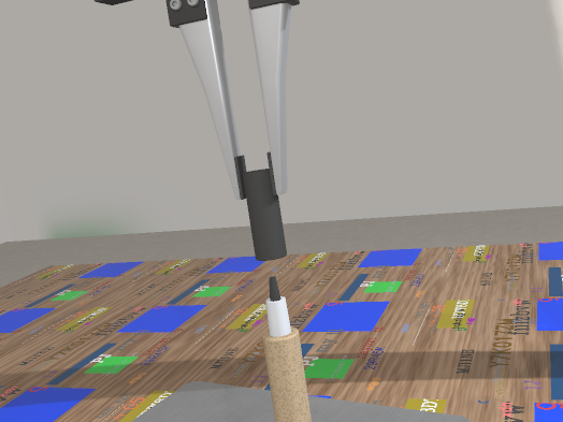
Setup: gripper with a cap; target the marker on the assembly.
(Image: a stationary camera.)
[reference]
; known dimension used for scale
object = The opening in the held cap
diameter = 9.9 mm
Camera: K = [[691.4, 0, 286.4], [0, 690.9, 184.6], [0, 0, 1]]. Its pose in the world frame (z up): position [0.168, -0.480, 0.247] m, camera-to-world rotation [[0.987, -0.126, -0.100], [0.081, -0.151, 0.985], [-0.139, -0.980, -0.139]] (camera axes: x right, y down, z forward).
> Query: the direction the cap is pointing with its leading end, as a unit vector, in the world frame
[0.01, -0.06, -1.00]

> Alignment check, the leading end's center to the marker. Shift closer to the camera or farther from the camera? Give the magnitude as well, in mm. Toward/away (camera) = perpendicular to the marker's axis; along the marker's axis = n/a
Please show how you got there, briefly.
Leading end at x=271, y=257, marker at x=272, y=277
Gap along the axis ≈ 8.0 mm
Pushed straight on, it lands at x=274, y=275
Its miss has a component of 1.5 px farther from the camera
Scale that way ≈ 0.63 px/mm
Offset = 1.5 / 0.63 = 2.4 mm
Answer: 2.4 mm closer

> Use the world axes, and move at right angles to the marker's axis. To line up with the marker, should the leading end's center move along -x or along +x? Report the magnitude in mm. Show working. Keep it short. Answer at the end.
Move right ≈ -0.9 mm, along [0.99, 0.14, 0.00]
Move farther from the camera ≈ -2.4 mm, along [-0.14, 0.99, 0.00]
x: -0.9 × 0.99 + -2.4 × -0.14 = -0.6 mm
Answer: 0.6 mm -x

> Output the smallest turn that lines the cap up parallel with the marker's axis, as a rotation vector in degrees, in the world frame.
[4, 1, 0]

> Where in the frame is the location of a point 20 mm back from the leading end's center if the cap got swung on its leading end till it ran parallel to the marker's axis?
x=264, y=211
